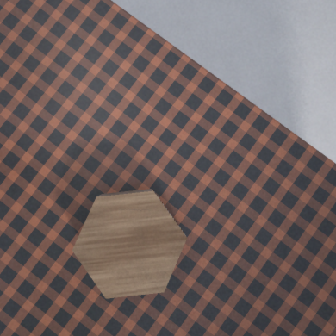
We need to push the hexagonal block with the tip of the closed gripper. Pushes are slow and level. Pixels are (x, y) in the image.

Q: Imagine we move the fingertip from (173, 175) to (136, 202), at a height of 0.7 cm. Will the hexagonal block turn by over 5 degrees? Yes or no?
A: Yes
